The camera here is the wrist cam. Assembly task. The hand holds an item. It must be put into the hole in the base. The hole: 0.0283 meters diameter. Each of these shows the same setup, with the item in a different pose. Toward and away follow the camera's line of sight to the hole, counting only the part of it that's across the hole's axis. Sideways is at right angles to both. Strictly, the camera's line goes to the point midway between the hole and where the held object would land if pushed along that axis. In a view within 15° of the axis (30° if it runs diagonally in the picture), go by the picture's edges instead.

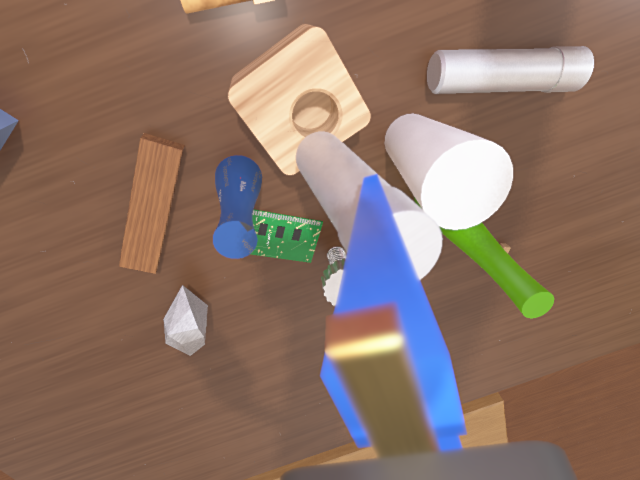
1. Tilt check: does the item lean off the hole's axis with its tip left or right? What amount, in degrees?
Left, 5°

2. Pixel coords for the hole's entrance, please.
(316,116)

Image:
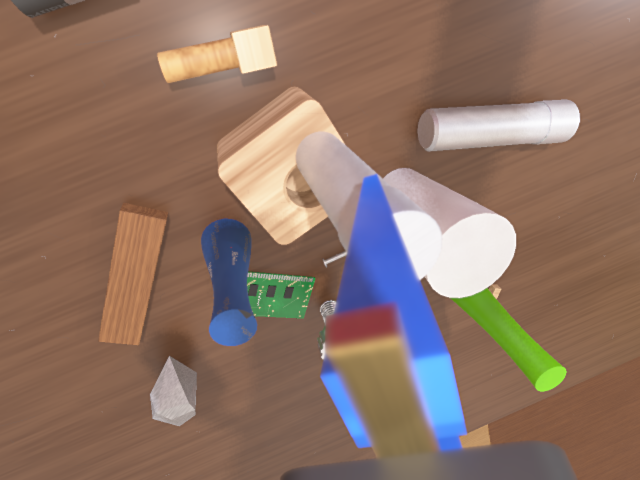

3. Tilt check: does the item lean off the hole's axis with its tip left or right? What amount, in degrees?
Left, 1°

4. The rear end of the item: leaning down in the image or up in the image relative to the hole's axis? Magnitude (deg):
0°

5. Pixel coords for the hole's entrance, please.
(311,186)

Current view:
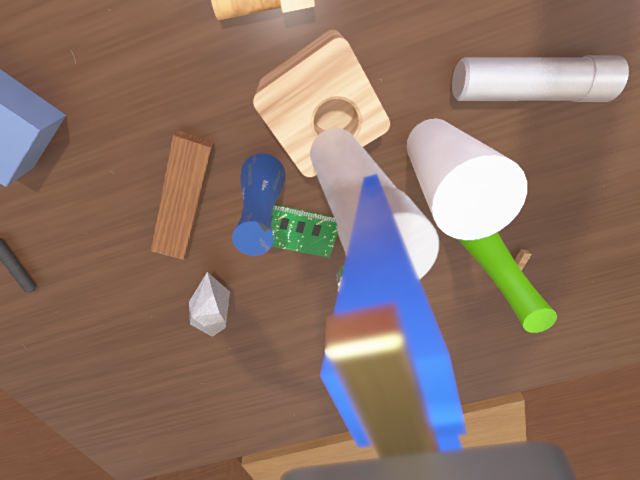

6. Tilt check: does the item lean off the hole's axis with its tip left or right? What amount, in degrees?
Left, 6°

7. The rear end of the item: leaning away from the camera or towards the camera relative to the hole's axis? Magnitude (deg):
Towards, 1°

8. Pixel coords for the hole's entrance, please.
(336,123)

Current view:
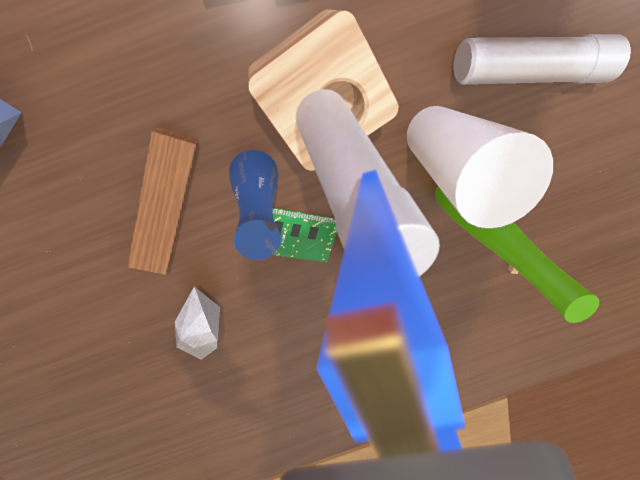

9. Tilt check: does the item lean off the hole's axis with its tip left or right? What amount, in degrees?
Left, 4°

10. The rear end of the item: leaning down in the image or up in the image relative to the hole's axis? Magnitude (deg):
Down, 12°

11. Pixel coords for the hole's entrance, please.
(341,108)

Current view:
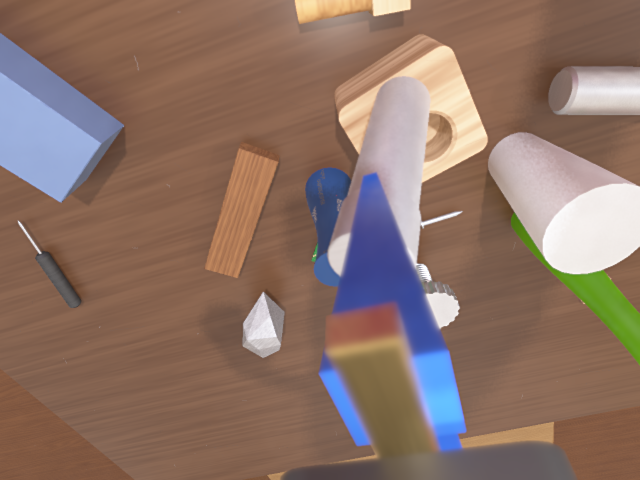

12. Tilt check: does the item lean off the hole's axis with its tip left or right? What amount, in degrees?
Right, 15°

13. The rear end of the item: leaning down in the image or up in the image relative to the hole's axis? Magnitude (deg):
Down, 15°

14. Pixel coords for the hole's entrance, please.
(427,139)

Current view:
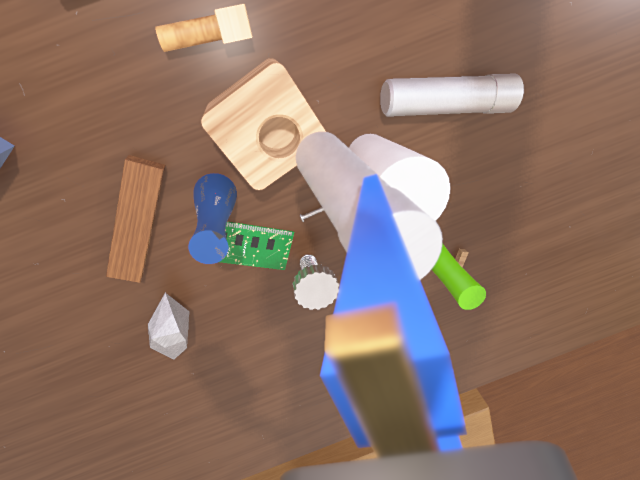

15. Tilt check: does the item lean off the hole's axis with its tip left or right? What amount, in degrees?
Left, 4°

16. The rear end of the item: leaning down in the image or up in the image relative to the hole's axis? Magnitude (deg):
Down, 1°

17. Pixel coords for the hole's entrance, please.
(279,138)
